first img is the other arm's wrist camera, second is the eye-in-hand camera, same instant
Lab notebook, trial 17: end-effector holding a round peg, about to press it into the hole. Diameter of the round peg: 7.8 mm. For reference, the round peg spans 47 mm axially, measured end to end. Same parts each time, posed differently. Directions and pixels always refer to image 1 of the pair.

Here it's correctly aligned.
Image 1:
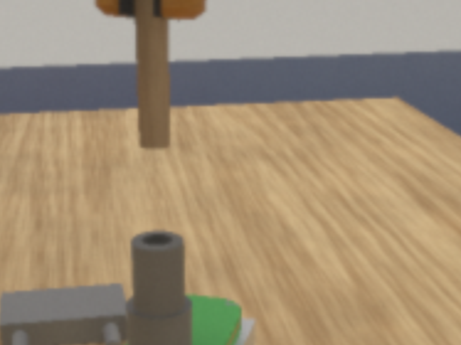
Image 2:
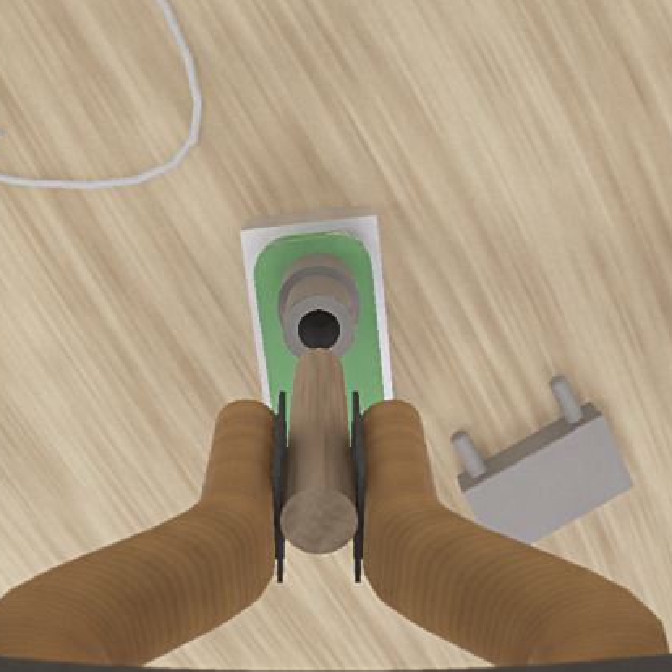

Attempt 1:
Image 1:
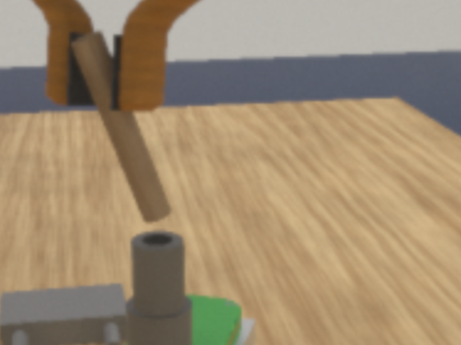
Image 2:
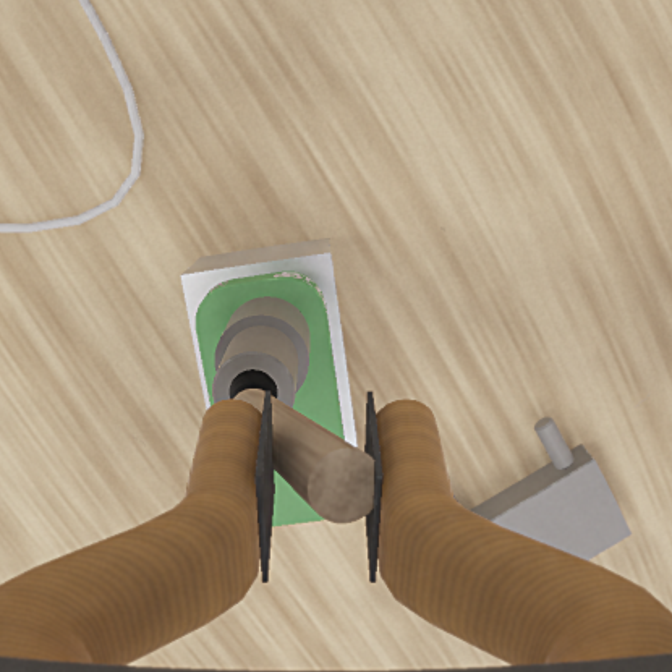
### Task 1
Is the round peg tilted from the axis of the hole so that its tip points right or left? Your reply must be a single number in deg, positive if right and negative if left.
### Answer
19

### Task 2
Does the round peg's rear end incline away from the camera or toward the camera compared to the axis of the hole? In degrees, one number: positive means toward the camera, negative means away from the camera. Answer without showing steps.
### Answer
2

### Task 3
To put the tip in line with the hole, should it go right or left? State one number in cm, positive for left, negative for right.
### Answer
0.02
